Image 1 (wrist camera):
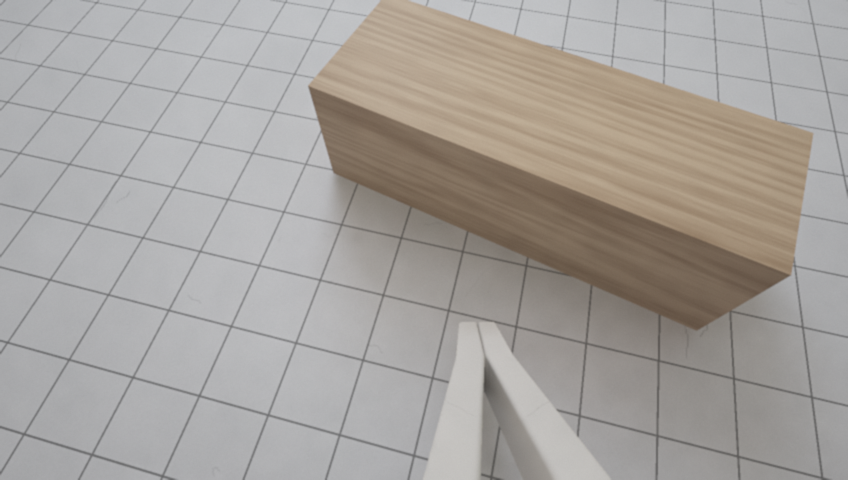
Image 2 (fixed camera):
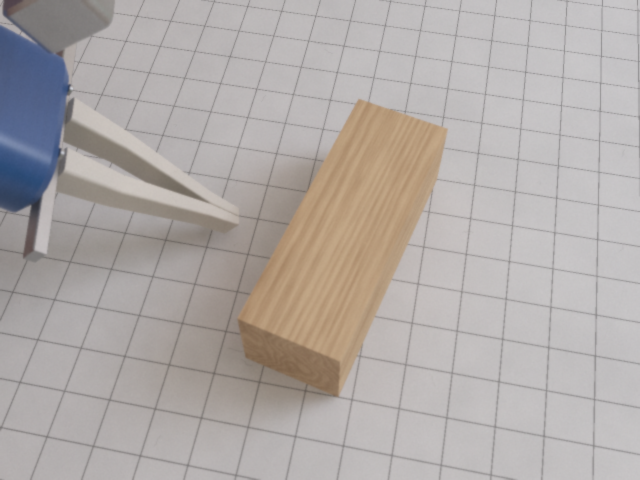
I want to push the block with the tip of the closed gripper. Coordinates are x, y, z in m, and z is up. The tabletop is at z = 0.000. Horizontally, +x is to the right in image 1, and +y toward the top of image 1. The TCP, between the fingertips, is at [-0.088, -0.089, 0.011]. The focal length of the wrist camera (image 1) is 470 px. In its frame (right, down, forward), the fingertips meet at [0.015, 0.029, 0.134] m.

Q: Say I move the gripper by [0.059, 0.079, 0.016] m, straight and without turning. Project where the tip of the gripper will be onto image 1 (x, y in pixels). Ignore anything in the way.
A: [646, 93]

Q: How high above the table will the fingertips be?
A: 0.026 m

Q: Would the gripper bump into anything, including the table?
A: Yes
